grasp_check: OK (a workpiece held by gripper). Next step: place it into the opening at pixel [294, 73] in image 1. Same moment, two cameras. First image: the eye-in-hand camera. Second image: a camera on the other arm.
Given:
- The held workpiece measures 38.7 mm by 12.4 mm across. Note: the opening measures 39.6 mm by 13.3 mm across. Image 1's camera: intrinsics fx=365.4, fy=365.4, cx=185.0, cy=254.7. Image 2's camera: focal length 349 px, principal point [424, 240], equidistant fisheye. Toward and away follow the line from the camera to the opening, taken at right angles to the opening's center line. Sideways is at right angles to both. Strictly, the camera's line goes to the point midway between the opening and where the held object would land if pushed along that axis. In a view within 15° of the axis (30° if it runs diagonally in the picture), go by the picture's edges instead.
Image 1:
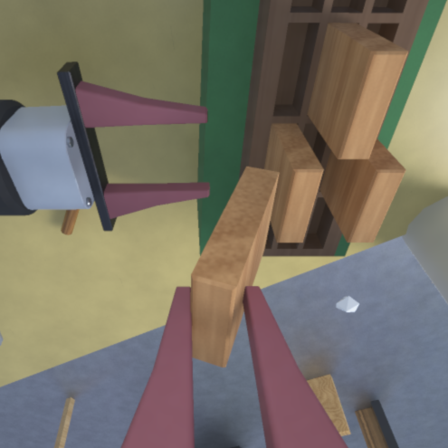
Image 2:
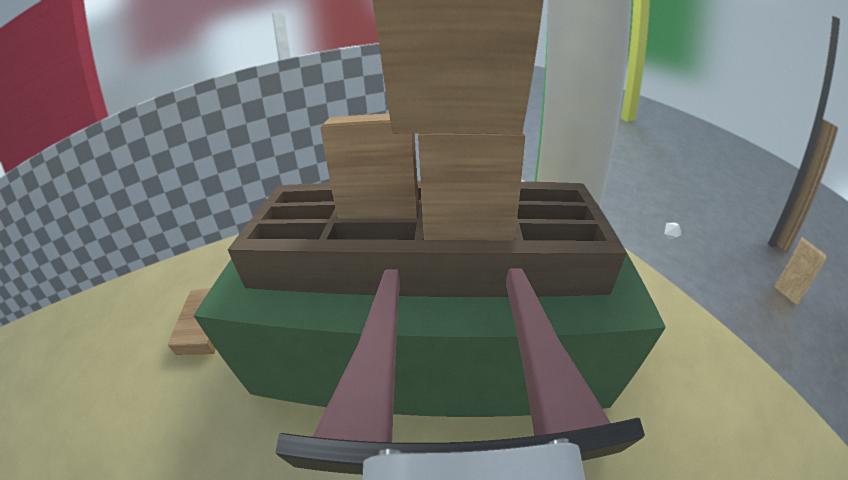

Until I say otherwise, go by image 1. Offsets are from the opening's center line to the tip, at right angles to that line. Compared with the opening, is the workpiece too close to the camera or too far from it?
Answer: Too far
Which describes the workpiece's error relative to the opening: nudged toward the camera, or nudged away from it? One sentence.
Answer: It's nudged away from the camera.
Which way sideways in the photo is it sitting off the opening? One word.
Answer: left
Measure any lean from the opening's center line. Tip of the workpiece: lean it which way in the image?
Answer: Left
